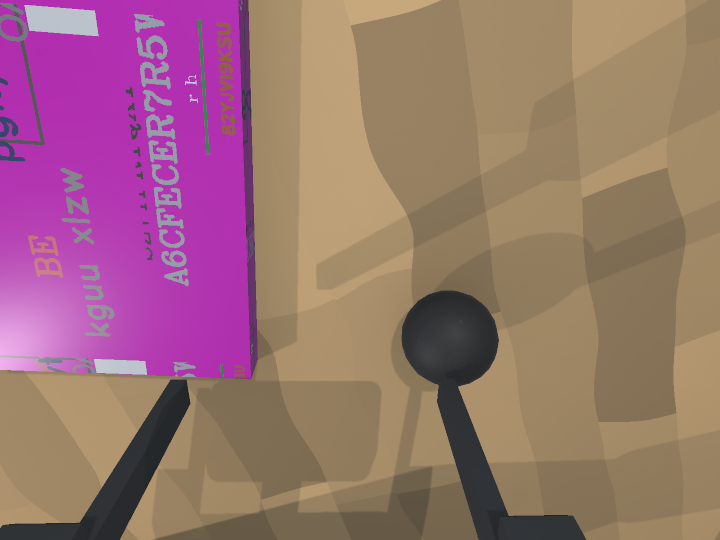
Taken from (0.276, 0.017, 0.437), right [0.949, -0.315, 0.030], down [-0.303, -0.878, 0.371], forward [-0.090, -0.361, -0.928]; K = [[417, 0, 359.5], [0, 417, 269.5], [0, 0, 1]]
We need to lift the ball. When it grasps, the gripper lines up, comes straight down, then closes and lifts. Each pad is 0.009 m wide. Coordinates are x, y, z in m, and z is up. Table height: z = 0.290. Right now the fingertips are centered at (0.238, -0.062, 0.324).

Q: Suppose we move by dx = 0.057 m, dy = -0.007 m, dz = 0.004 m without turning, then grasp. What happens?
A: The fingers miss it, and close on air.
